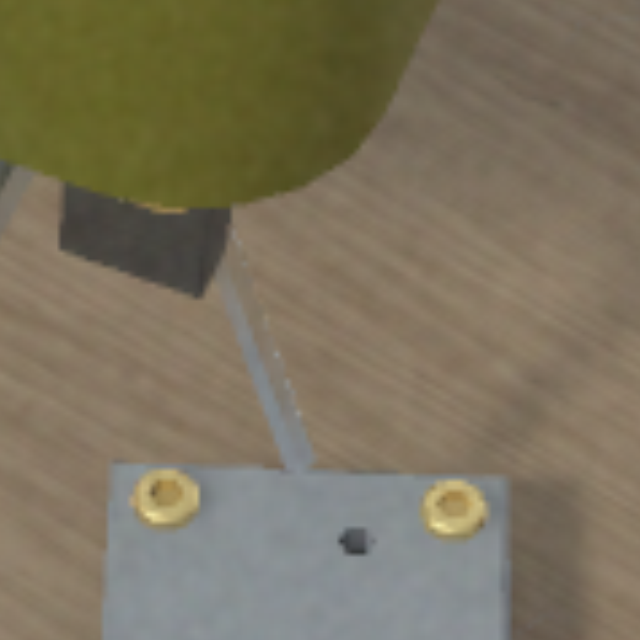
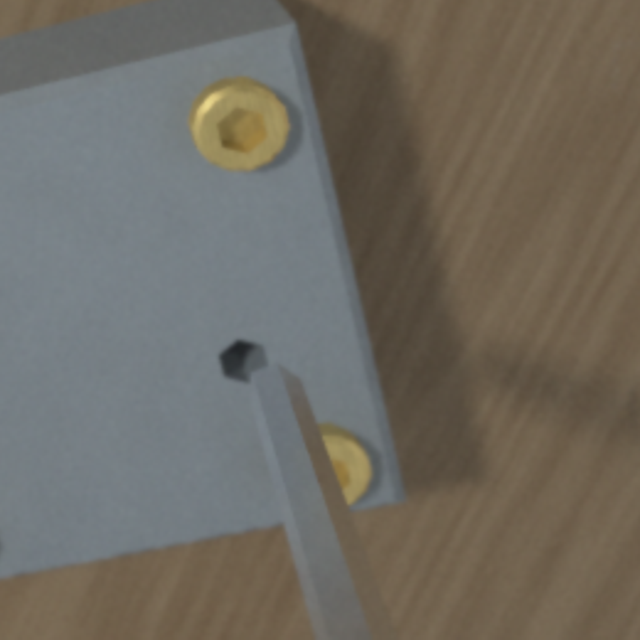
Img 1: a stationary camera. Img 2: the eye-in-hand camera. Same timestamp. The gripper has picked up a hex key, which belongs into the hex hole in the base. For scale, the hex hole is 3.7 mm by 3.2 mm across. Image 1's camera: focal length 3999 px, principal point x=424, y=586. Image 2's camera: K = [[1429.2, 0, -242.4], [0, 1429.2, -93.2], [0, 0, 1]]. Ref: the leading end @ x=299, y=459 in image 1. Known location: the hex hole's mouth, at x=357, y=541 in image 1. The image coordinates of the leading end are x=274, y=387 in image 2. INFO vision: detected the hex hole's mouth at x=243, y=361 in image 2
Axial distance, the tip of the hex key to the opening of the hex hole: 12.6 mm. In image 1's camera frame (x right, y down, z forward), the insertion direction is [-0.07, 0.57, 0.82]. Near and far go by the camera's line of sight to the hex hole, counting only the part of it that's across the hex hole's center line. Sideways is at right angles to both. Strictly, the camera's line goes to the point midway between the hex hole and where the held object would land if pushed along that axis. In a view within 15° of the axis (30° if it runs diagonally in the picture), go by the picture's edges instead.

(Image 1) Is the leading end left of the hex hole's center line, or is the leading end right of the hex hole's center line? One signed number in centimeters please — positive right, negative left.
-0.6
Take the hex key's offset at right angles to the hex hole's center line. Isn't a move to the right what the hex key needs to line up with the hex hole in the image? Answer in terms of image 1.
Yes
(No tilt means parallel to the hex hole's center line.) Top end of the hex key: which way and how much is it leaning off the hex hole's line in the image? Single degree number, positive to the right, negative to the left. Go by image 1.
-13°
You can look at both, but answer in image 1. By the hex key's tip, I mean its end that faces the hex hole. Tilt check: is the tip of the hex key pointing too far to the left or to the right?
right
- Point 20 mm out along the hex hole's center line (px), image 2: x=323, y=549
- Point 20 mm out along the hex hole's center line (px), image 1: x=369, y=417
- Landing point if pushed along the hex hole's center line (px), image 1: x=294, y=535
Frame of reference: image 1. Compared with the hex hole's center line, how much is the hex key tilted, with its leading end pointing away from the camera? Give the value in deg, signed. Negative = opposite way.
+5
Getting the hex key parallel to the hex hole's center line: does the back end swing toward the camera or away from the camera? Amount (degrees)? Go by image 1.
5 degrees away
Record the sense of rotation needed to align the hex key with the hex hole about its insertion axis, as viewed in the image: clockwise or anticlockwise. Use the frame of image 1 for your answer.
anticlockwise
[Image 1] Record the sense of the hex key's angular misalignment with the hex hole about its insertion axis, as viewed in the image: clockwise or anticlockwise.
clockwise
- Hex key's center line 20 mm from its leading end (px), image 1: x=257, y=342
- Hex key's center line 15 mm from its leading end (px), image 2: x=308, y=493
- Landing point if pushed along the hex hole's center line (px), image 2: x=229, y=286
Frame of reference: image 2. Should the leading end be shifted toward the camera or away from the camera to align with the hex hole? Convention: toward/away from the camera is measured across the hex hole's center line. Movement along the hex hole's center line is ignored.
Away
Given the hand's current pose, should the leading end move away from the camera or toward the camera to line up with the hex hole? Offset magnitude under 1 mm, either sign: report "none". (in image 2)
Away
